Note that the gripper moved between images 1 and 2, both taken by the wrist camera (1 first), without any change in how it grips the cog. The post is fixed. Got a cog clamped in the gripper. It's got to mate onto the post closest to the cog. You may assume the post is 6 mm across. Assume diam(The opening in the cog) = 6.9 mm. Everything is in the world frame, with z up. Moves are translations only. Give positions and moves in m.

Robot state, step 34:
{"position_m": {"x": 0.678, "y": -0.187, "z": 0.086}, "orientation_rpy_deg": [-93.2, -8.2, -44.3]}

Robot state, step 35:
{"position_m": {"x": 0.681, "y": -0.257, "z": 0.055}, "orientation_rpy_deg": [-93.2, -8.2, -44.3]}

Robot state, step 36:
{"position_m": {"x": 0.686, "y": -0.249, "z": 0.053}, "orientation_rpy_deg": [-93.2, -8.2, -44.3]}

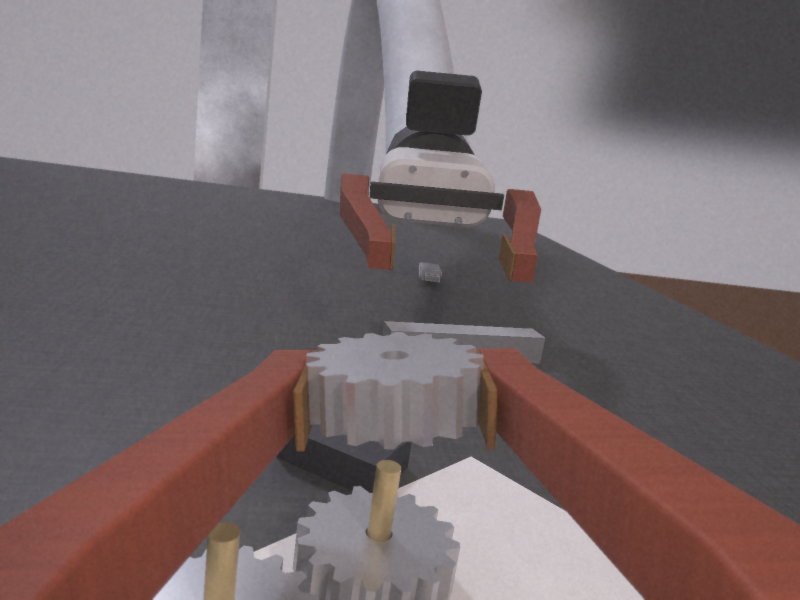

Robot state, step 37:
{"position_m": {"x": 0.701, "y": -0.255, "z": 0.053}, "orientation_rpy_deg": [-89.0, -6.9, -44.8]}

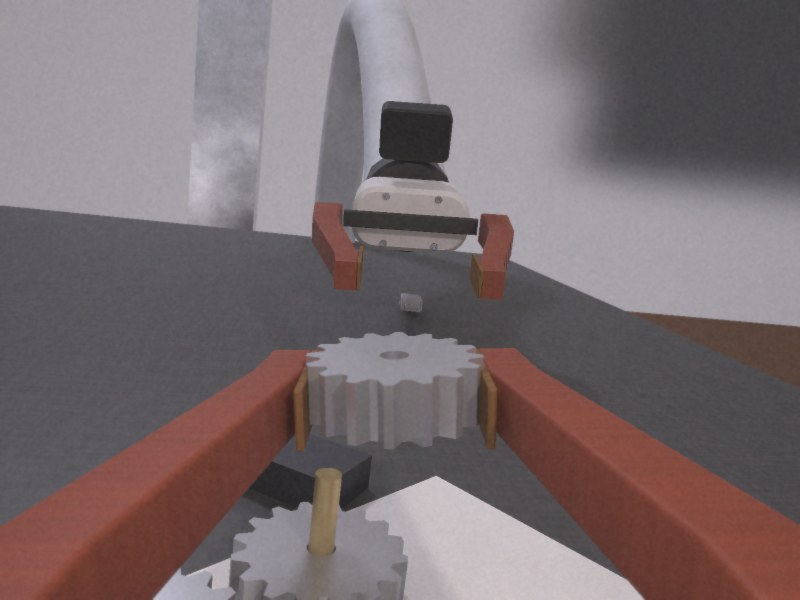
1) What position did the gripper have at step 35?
{"x": 0.681, "y": -0.257, "z": 0.055}
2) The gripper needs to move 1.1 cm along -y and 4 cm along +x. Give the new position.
{"x": 0.741, "y": -0.266, "z": 0.053}
